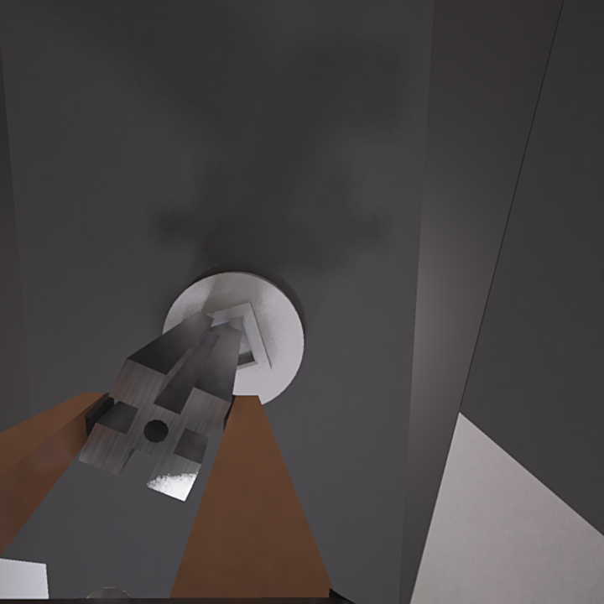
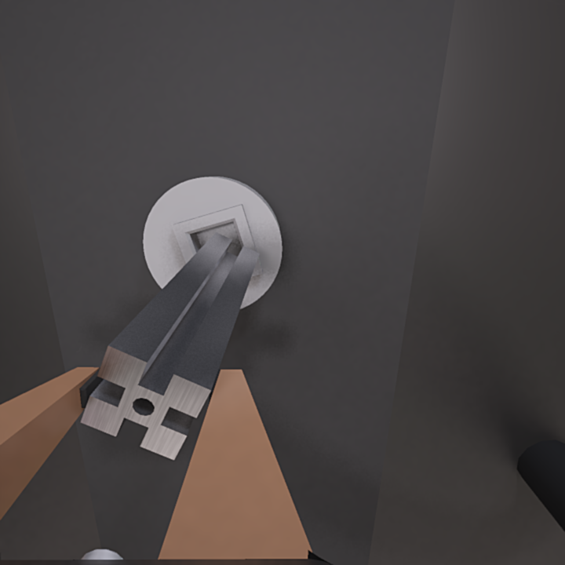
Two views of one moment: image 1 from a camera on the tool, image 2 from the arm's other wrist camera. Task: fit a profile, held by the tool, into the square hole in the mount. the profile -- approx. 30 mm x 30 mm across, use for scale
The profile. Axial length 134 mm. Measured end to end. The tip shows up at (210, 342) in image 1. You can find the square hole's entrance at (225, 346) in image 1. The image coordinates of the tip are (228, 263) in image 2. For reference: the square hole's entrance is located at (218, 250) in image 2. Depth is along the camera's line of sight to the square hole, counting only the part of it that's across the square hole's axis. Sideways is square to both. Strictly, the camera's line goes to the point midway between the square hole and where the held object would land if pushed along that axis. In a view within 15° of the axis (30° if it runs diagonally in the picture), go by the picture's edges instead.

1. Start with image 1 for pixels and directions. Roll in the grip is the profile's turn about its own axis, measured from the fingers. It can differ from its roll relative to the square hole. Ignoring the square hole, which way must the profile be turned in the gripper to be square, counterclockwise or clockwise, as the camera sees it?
It must be turned counterclockwise in the gripper.

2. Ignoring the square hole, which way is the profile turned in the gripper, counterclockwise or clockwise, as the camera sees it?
It's turned clockwise in the gripper.

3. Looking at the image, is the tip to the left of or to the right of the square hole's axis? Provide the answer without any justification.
left

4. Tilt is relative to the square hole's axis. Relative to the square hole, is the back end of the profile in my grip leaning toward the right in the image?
Yes

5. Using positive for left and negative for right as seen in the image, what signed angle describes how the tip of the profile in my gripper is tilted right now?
4°

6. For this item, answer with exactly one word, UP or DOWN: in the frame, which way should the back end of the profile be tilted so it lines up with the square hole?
DOWN

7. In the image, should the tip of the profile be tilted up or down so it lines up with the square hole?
up

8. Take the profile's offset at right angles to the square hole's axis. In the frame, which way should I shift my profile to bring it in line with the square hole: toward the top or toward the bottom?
bottom

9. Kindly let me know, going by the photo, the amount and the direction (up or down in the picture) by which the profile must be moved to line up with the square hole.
Down, 5.7 mm
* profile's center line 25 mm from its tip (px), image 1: (205, 350)
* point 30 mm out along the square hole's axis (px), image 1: (218, 359)
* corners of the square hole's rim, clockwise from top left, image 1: (196, 331), (241, 318), (255, 361), (210, 374)
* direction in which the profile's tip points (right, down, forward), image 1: [-0.12, -0.09, 0.99]
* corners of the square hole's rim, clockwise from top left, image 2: (188, 234), (232, 221), (246, 265), (204, 277)
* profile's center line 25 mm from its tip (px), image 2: (220, 276)
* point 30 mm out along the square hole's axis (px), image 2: (211, 261)
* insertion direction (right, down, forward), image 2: [-0.01, -0.33, 0.94]
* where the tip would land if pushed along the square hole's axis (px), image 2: (230, 258)
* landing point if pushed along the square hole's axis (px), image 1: (213, 338)
